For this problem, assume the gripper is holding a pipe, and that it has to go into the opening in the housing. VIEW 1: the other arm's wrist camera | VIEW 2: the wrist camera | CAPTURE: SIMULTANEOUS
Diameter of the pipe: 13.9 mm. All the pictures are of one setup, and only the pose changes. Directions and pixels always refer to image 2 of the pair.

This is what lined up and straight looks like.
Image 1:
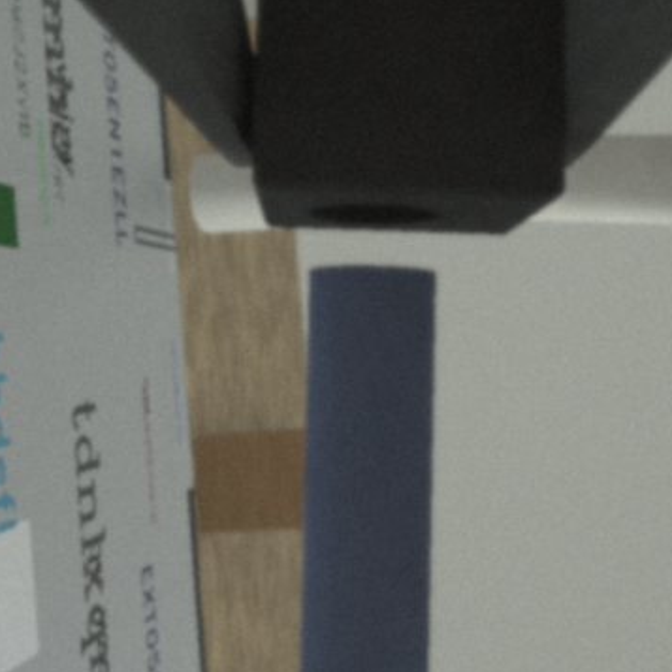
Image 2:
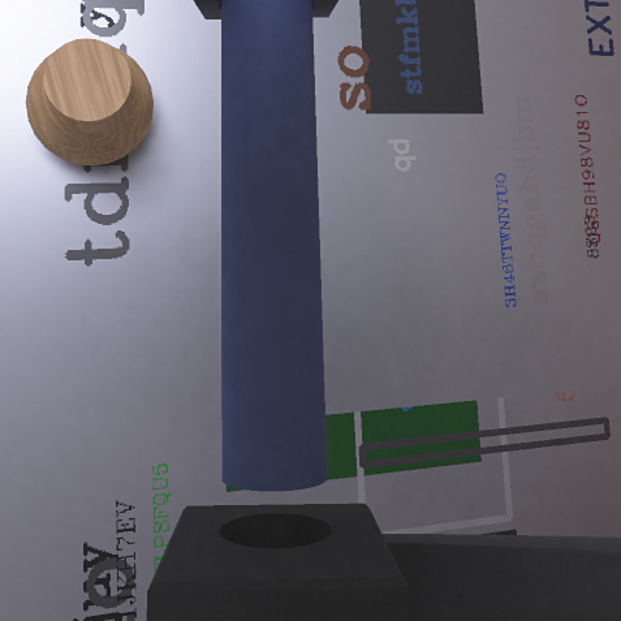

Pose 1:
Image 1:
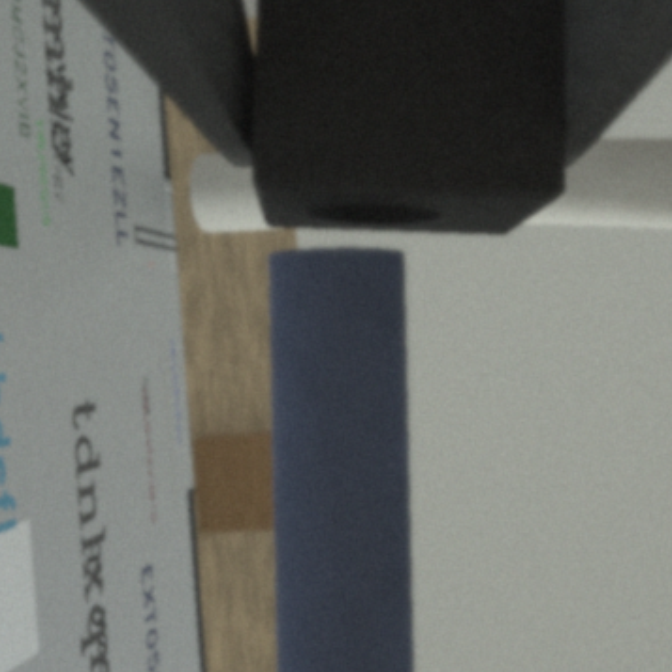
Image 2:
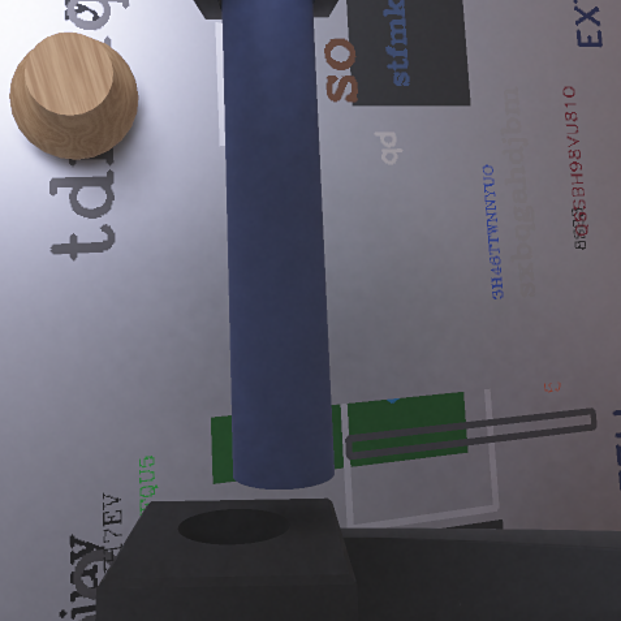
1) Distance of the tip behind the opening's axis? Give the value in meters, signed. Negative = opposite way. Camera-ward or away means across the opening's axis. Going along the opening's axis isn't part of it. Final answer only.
0.0040

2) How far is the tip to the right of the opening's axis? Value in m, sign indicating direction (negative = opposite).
0.0067

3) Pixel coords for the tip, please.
(283, 473)

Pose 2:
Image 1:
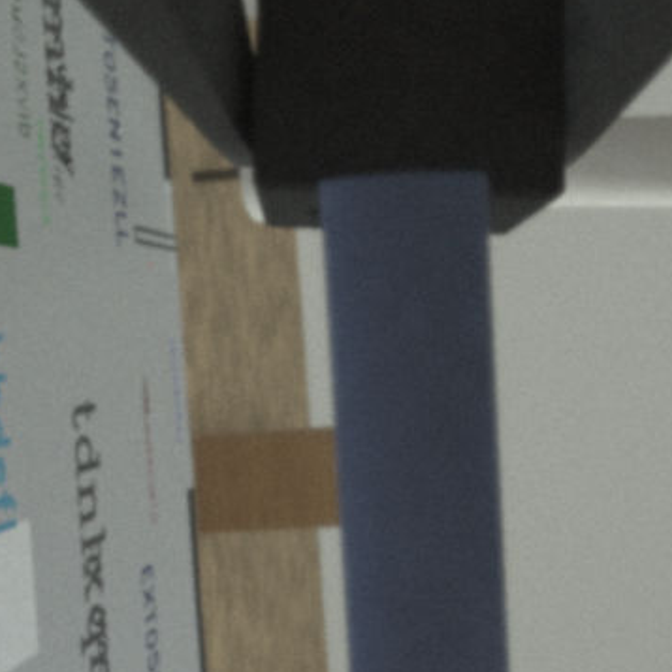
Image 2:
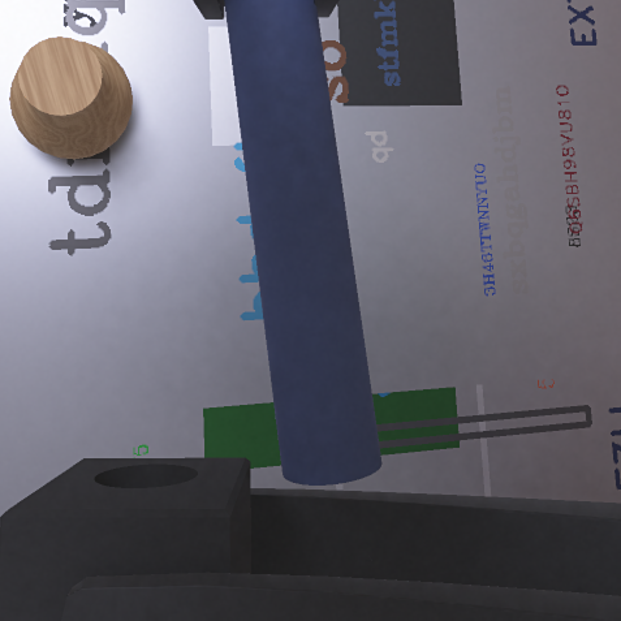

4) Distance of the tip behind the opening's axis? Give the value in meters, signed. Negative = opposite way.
-0.0033

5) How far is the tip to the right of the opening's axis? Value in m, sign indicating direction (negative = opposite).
0.0261

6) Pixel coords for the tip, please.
(332, 467)

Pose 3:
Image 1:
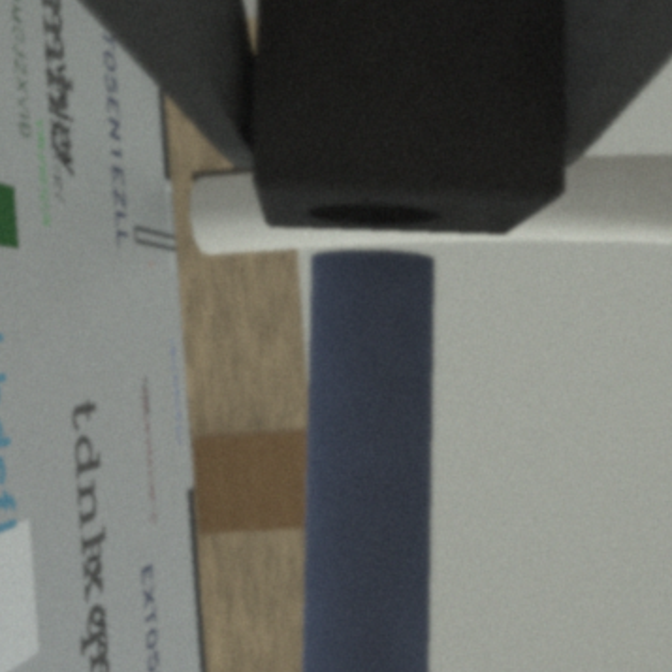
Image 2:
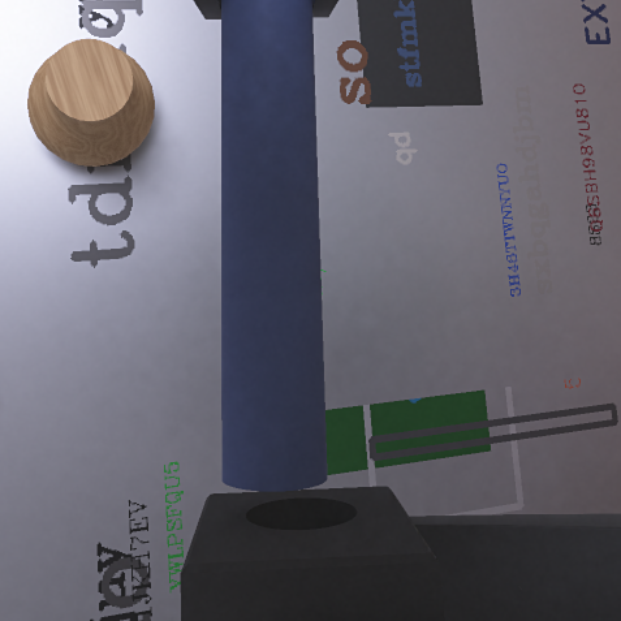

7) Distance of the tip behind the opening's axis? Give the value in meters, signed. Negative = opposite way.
-0.0002

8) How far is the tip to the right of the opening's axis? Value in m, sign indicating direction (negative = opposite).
-0.0033

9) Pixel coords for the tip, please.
(274, 477)

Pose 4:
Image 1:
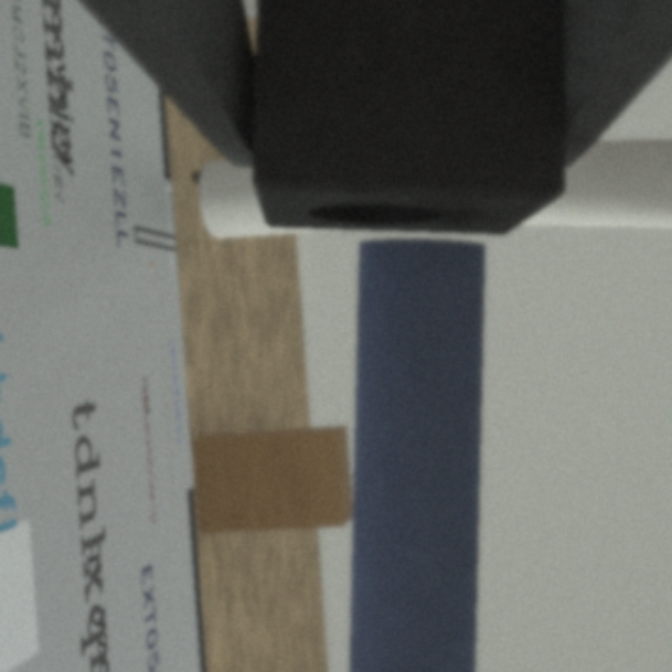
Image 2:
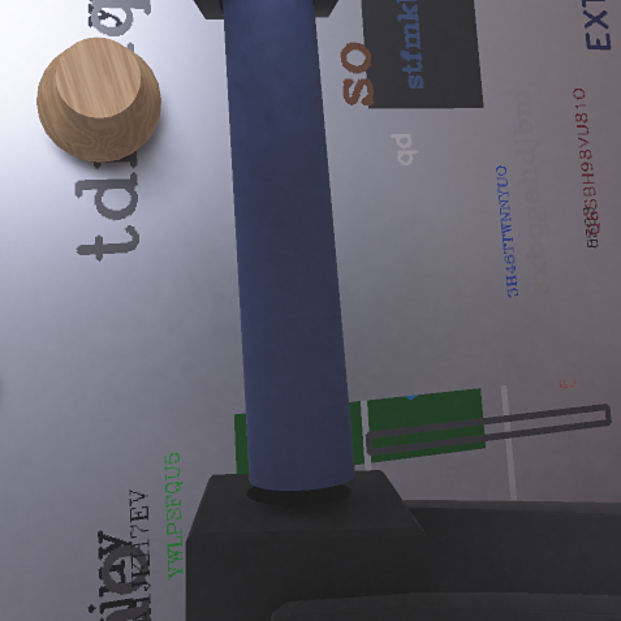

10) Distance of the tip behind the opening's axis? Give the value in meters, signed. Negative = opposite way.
-0.0053

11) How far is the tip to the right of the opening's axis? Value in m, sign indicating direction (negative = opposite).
0.0005

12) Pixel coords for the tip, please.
(302, 476)
